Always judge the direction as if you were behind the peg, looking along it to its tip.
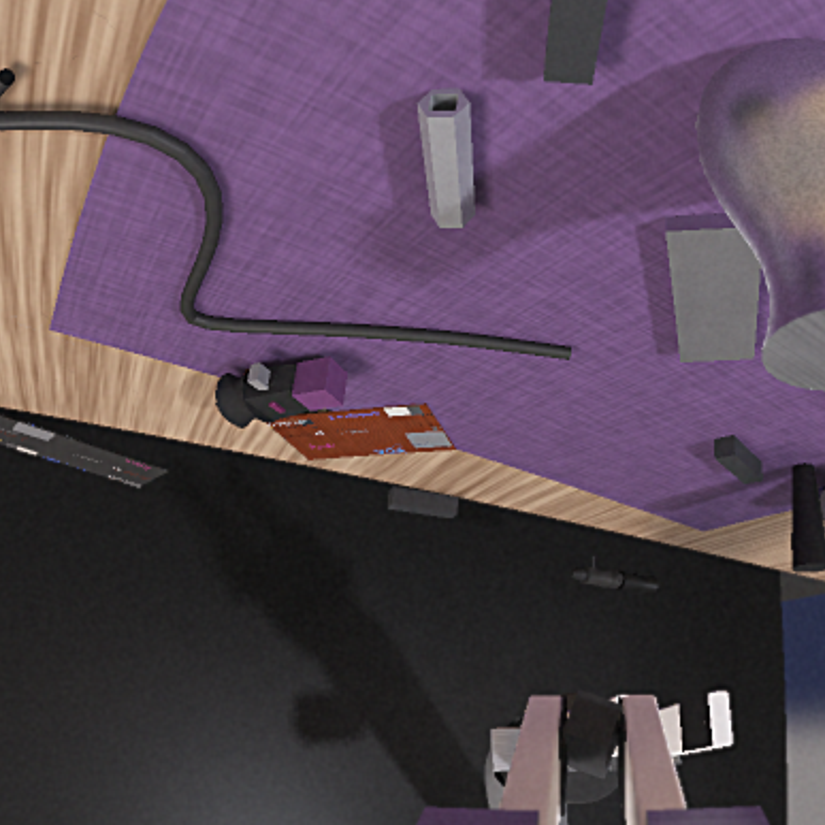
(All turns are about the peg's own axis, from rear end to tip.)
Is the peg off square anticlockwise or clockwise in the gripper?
Clockwise

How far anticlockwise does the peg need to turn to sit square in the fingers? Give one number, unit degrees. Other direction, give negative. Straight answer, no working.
+20

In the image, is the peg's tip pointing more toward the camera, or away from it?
Away
